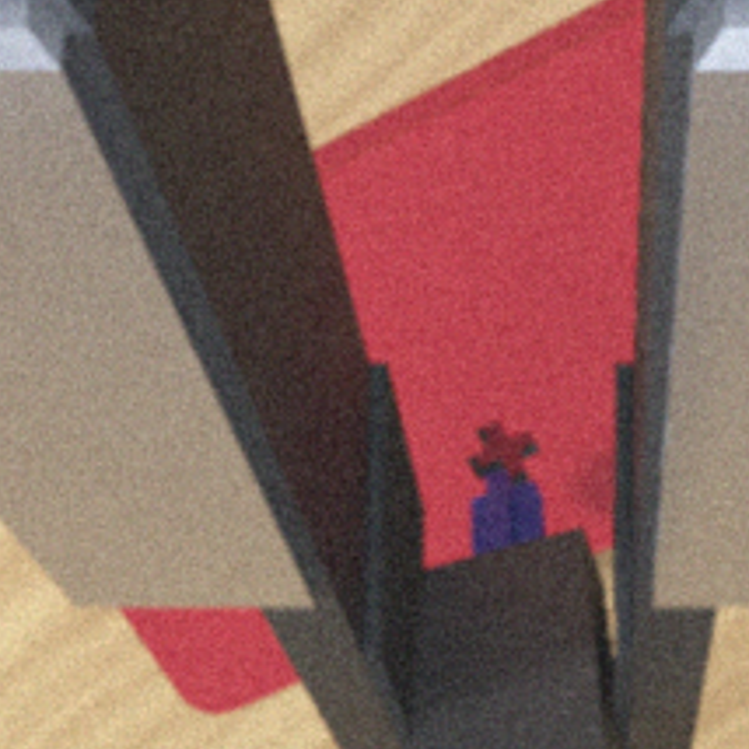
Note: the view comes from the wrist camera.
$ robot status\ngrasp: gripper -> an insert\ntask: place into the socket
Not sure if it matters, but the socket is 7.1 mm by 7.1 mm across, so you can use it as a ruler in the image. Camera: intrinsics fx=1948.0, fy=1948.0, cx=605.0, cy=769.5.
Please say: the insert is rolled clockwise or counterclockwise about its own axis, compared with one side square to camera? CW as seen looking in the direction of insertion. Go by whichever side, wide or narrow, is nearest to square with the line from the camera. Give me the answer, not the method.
Counterclockwise

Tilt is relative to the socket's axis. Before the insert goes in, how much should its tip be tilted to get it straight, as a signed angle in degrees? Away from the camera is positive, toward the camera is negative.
+10°

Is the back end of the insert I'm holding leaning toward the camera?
No.

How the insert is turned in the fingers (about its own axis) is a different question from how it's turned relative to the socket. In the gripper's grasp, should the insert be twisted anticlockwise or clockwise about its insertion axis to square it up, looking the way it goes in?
Clockwise

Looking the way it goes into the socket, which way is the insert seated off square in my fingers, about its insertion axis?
Counterclockwise

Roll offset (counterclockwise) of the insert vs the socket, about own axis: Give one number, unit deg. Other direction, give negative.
-10

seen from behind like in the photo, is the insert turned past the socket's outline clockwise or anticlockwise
clockwise

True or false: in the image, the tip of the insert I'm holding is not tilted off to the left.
False

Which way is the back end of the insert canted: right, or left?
It's canted right.

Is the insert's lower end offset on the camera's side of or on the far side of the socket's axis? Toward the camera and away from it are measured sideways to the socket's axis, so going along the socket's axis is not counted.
Far side

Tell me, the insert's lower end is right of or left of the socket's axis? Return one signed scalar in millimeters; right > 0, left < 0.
1.1

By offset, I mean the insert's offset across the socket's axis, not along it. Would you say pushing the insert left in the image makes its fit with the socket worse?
No
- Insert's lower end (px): (507, 497)
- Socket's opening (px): (503, 455)
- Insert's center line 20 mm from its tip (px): (513, 629)
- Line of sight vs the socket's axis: 23°
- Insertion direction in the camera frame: [0.03, -0.53, 0.85]
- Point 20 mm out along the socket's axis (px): (487, 542)
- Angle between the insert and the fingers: 57°

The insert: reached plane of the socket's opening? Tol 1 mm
No
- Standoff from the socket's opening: 7.4 mm
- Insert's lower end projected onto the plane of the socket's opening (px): (512, 466)
